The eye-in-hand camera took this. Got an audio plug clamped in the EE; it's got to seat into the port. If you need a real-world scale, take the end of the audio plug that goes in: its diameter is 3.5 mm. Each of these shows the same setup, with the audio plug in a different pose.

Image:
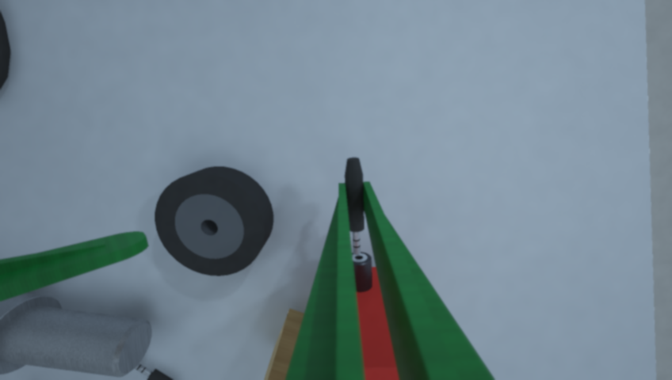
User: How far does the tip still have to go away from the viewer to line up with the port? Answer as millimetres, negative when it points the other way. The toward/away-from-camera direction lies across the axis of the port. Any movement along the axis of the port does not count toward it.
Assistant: -0.4
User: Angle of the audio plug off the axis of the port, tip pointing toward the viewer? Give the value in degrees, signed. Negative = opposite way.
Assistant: -5.4
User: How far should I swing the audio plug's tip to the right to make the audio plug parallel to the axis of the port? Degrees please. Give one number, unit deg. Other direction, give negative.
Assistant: +0.5
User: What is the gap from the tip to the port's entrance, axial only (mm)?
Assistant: 1.9 mm

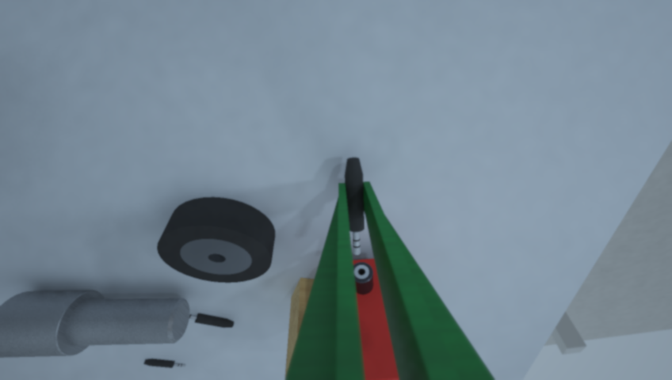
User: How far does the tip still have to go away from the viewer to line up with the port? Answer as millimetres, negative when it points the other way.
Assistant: +0.8
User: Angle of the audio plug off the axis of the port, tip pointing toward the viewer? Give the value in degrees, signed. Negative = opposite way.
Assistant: +24.3
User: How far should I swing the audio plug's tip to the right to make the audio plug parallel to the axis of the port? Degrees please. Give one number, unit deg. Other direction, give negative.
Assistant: +3.0
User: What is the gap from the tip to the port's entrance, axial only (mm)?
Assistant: 20.0 mm
